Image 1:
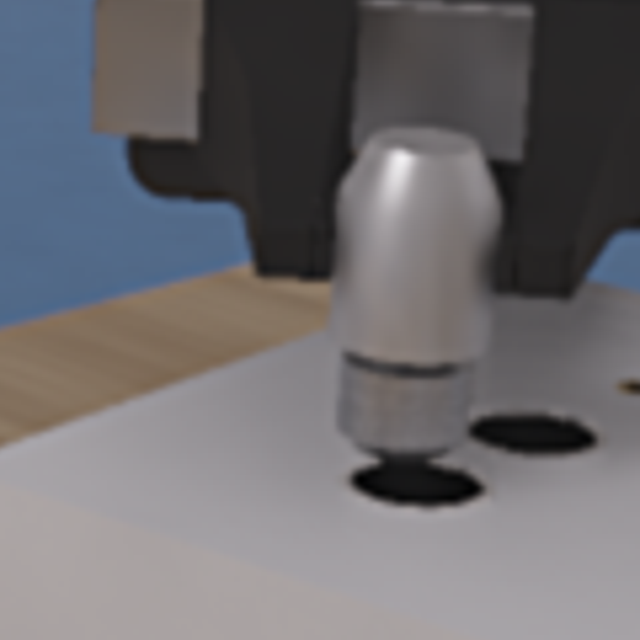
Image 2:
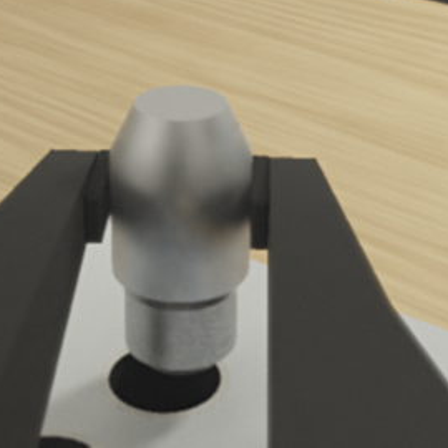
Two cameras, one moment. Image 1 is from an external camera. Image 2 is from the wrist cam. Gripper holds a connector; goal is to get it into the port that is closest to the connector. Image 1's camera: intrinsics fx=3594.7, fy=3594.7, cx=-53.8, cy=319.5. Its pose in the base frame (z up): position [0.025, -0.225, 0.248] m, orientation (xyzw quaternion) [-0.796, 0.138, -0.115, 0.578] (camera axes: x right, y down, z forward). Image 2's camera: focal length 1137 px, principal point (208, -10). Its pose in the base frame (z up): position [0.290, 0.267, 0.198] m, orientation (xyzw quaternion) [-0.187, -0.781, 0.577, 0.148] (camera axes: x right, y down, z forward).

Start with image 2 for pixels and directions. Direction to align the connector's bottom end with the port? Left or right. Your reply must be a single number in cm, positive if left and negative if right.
0.23
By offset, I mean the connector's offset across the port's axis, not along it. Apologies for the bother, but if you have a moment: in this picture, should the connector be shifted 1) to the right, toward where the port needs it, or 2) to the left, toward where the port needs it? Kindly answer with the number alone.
2
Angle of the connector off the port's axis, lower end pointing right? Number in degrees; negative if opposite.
1
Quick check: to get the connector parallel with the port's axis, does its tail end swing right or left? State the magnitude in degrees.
right, 1°
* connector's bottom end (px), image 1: (400, 447)
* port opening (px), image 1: (416, 484)
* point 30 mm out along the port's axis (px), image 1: (432, 249)
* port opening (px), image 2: (164, 377)
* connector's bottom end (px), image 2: (180, 351)
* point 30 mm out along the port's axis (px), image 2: (166, 190)
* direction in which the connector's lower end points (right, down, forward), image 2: [-0.01, 0.96, 0.28]
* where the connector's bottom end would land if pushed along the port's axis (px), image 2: (180, 378)
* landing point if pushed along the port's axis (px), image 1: (397, 482)
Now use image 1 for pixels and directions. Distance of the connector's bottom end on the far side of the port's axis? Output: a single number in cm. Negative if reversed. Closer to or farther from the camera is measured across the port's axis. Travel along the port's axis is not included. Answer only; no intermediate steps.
0.01
